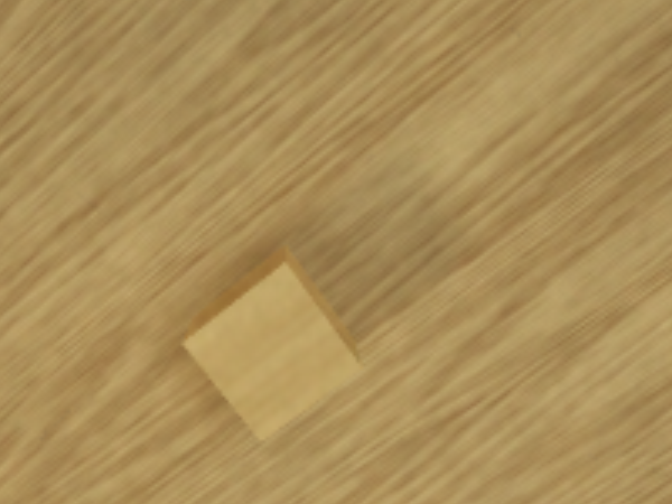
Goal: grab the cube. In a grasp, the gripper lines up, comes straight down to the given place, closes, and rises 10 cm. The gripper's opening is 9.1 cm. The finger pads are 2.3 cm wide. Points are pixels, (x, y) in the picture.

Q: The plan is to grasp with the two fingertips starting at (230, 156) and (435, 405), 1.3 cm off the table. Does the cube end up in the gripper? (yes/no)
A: yes
